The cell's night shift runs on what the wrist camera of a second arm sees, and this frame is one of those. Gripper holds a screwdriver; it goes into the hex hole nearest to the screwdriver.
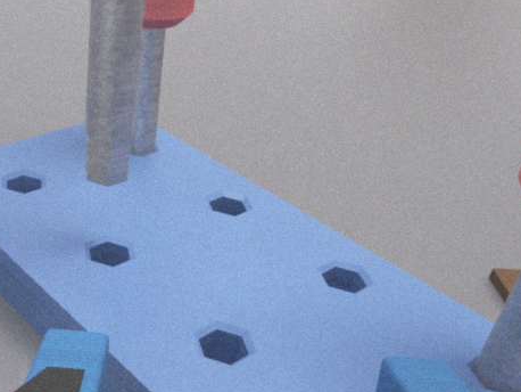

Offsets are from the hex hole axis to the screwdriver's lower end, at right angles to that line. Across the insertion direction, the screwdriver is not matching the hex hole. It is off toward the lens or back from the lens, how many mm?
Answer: Back from the lens, 2 mm.
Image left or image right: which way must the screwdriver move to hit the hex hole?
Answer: Image right
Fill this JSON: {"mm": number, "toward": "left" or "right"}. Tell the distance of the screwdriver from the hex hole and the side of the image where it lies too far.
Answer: {"mm": 1, "toward": "left"}
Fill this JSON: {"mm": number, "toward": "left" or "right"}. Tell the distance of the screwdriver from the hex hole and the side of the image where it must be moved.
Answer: {"mm": 1, "toward": "right"}
